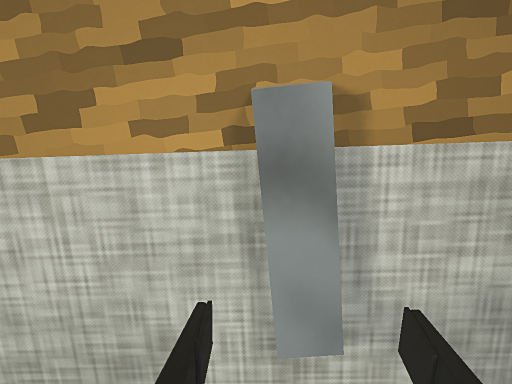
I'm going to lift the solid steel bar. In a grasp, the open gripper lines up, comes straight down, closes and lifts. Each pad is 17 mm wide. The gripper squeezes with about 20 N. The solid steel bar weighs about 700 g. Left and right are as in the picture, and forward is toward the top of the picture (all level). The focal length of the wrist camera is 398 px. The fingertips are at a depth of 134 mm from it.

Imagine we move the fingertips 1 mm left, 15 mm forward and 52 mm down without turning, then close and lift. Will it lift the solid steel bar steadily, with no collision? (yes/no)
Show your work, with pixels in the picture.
Open fingertips: [224, 226] and [364, 230]
Their height above the table: 11 mm
Way in: clear.
The fingers overlap it by 13 mm from their tips.
Width at the pads: 31 mm
Once gripped, the pads press on it about 5° from head-on.
Weight: about 700 g
Center of mass: [299, 224], 2 mm horizontally from the middle of where it's gripped
The pads can hold that.
Answer: yes
